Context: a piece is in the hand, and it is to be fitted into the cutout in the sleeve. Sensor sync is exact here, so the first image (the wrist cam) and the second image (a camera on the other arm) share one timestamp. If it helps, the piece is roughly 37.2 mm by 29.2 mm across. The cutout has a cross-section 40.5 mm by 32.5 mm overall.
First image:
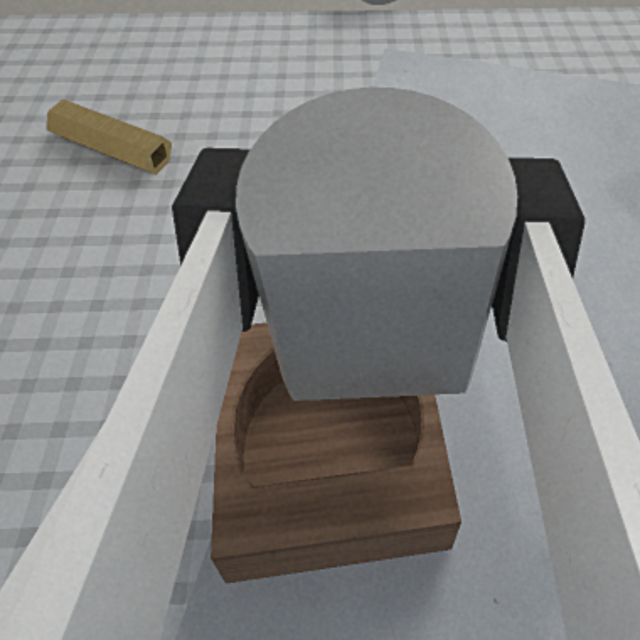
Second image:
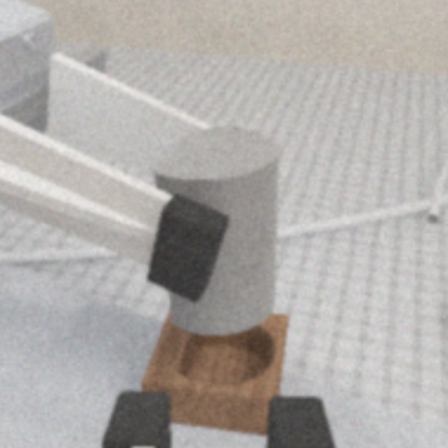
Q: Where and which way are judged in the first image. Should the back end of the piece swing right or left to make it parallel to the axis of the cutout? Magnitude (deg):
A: right, 1°
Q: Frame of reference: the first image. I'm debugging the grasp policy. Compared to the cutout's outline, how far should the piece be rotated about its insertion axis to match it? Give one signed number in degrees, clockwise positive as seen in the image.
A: -5°
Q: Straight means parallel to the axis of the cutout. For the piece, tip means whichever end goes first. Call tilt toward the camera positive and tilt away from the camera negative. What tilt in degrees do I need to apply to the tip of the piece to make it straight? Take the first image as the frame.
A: +4°
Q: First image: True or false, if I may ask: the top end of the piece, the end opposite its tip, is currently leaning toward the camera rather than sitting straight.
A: True
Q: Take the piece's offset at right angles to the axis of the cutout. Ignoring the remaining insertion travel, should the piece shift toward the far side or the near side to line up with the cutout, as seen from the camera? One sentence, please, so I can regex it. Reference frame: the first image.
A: It should shift toward the near side.
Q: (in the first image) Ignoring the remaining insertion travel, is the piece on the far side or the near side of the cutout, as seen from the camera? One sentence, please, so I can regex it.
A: It is on the far side.
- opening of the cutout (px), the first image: [328, 414]
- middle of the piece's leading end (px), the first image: [377, 340]
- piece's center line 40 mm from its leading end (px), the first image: [376, 216]
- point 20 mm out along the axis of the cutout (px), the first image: [324, 370]
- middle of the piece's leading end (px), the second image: [218, 299]
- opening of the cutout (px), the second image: [220, 346]
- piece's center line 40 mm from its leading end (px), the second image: [211, 179]
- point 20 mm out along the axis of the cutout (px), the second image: [221, 303]
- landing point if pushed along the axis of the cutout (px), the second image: [216, 364]
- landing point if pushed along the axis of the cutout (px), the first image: [374, 406]
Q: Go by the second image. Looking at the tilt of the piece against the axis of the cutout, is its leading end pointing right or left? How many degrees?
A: right, 4°
